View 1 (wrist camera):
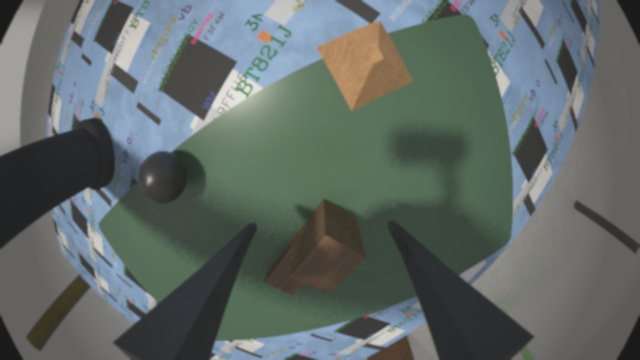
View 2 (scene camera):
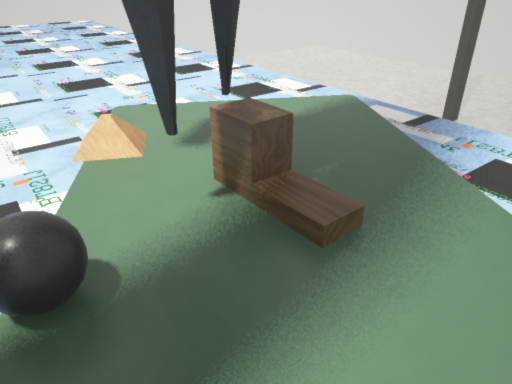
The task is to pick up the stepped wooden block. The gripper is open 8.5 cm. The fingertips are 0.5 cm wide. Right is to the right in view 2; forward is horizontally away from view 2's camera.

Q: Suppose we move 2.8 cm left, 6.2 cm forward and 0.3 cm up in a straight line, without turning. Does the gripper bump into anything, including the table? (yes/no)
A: no
